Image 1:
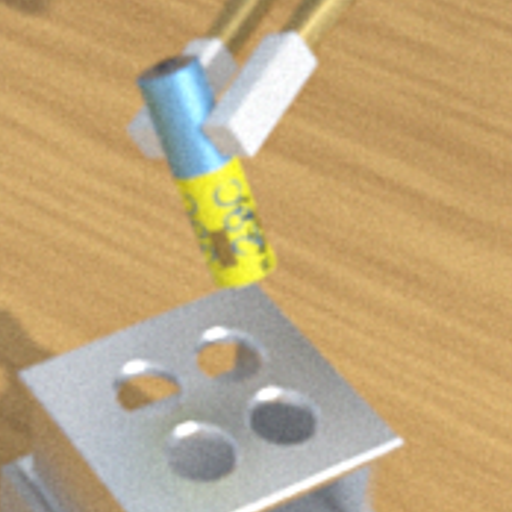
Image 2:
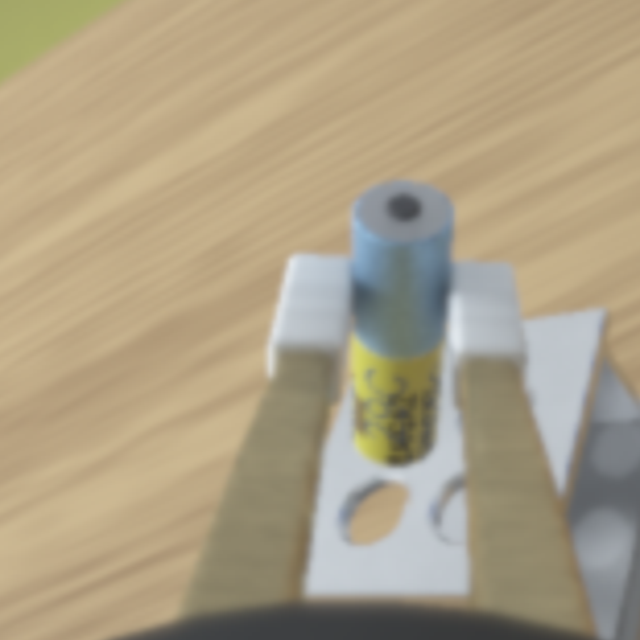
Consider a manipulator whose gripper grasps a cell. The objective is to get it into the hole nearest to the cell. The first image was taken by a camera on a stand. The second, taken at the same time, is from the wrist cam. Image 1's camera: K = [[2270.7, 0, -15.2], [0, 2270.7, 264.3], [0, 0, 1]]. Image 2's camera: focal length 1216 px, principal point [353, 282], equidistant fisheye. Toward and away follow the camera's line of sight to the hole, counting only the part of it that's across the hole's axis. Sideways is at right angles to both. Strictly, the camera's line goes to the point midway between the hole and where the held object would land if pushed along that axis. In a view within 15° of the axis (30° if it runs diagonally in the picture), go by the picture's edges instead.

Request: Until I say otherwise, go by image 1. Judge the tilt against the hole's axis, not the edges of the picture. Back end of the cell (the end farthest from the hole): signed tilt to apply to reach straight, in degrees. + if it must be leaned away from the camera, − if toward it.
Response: -21°
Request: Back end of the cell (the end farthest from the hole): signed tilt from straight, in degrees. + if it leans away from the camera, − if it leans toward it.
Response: 21°
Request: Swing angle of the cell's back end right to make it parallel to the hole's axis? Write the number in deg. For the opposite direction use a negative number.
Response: 25
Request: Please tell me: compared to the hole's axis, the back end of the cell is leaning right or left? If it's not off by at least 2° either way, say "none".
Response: Left
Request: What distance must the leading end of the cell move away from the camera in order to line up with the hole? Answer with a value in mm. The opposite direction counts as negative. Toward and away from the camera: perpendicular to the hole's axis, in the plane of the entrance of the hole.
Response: -1
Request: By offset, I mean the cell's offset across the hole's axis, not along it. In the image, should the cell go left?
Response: Yes
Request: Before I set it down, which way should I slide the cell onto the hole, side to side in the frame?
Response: Left
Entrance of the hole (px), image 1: [229, 355]
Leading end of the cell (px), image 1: [245, 273]
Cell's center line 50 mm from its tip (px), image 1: [167, 67]
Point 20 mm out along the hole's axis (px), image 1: [236, 292]
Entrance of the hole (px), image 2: [467, 504]
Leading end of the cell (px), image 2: [394, 435]
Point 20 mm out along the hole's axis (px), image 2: [413, 443]
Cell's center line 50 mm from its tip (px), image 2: [404, 210]
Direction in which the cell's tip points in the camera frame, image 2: [0.00, 0.72, 0.69]
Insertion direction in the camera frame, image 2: [0.53, 0.64, 0.55]
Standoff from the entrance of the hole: 25 mm
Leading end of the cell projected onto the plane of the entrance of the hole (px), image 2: [465, 512]
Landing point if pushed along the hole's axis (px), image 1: [236, 352]
